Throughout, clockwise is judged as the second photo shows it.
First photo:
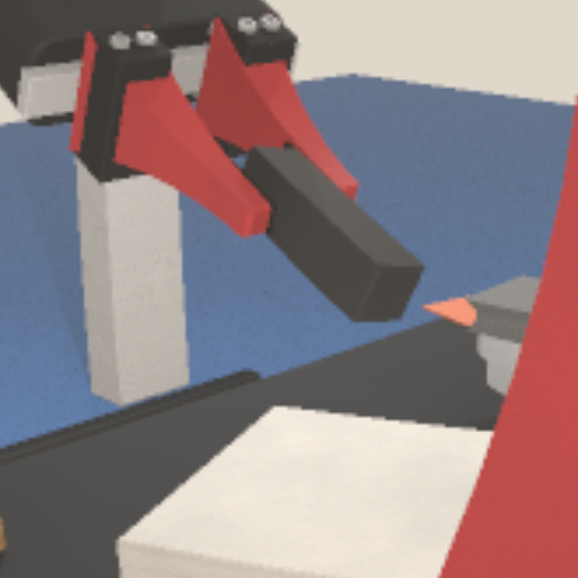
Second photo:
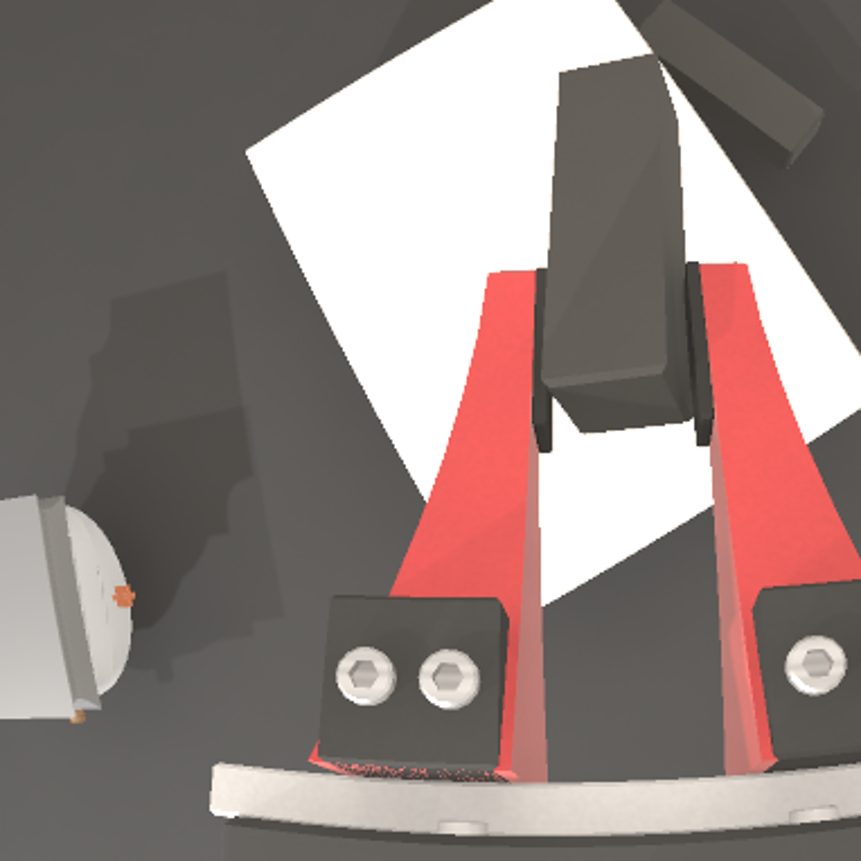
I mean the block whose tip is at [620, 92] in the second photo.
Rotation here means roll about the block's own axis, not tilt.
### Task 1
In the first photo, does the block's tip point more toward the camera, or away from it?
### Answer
toward
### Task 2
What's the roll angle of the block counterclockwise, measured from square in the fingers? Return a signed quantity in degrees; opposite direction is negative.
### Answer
14
